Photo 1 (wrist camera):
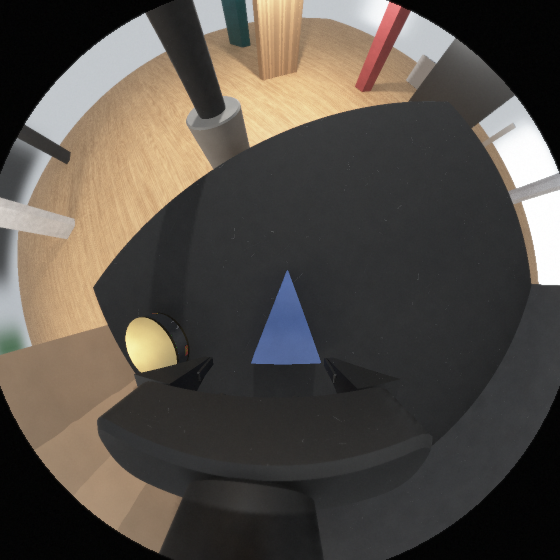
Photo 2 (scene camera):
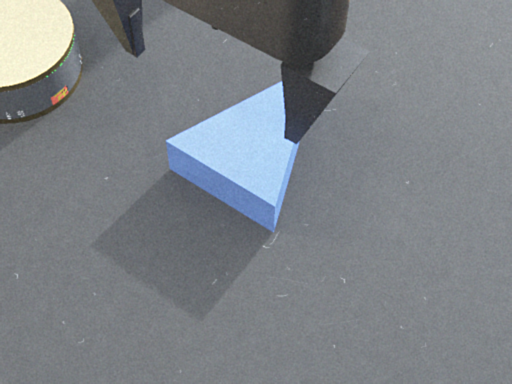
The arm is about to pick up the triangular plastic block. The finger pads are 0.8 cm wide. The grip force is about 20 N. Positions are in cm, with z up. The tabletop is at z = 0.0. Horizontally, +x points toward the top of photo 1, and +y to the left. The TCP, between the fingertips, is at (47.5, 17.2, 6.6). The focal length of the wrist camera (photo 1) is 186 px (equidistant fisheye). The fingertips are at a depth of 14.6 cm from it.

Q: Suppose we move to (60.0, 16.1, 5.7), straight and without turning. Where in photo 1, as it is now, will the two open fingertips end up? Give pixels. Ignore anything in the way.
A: (226, 218) and (335, 217)

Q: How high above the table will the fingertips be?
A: 5.7 cm

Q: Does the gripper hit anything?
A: No
